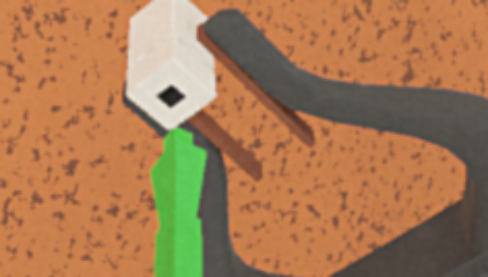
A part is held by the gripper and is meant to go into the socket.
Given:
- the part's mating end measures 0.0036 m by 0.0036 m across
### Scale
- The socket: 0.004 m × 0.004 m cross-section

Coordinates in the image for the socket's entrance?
(171, 96)
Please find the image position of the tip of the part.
(177, 137)
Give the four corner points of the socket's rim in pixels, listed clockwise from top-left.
(154, 96), (171, 83), (187, 97), (170, 109)
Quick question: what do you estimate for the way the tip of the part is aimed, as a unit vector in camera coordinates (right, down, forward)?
[0.03, -0.67, 0.74]
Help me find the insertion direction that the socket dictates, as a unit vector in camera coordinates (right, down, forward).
[0.02, -0.67, 0.74]
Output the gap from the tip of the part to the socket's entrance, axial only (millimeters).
11.9 mm
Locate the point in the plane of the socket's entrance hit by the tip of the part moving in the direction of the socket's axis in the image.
(177, 92)
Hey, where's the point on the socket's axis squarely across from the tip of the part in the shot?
(171, 141)
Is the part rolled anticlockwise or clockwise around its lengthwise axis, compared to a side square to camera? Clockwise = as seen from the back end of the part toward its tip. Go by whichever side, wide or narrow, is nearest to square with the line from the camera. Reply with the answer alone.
clockwise
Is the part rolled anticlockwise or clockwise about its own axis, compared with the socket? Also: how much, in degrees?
Can't tell exactly from this view: somewhere between 11 degrees anticlockwise and 41 degrees anticlockwise. I'd look again from closer, or from another side.
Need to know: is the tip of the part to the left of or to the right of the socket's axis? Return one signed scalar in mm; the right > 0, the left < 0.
1.1
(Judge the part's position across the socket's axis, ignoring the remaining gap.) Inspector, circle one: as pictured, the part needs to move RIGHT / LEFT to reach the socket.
Left
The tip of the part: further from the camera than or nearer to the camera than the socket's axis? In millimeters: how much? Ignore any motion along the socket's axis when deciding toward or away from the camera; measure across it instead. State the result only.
nearer, 0.9 mm
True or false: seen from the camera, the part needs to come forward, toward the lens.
False
